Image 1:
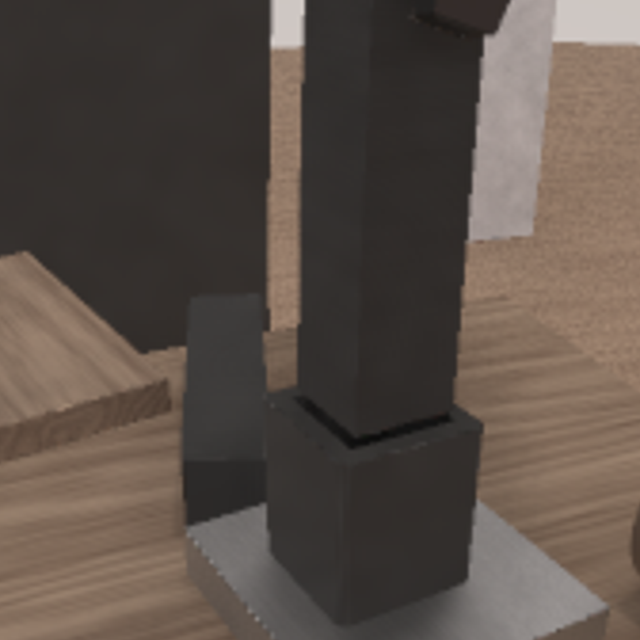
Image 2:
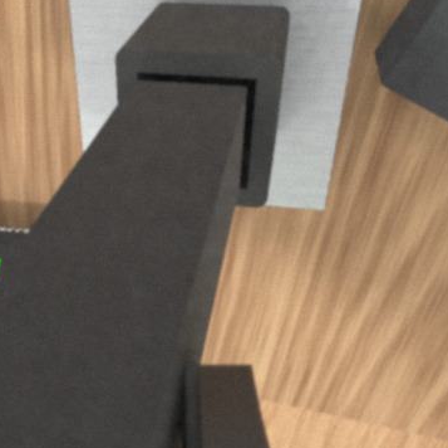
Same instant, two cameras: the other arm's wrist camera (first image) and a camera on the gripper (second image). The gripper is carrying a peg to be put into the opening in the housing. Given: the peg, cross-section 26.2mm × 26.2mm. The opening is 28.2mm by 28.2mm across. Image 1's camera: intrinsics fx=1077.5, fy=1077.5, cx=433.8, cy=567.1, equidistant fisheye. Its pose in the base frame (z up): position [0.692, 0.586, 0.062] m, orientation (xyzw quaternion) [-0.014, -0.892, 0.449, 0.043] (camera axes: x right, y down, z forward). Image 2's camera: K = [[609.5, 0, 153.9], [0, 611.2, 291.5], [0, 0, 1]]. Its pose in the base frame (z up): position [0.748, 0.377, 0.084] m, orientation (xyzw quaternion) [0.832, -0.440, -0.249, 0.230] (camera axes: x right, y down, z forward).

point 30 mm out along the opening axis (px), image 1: [377, 289]
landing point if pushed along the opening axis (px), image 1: [374, 410]
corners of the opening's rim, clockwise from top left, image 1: [290, 397], [390, 372], [456, 420], [351, 450]
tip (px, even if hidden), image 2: [189, 135]
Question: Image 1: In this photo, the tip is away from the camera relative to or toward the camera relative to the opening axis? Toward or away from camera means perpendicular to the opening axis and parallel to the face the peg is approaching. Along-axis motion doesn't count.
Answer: toward
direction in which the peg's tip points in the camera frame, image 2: [0.21, -0.60, 0.77]
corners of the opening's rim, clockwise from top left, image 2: [137, 72], [257, 78], [247, 189], [140, 180]
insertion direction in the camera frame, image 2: [0.21, -0.60, 0.77]
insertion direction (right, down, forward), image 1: [-0.06, 0.80, 0.59]
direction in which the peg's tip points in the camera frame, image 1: [-0.06, 0.80, 0.59]
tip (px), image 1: [374, 403]
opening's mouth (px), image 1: [372, 408]
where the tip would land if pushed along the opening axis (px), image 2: [190, 132]
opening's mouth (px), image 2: [194, 133]
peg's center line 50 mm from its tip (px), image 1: [383, 197]
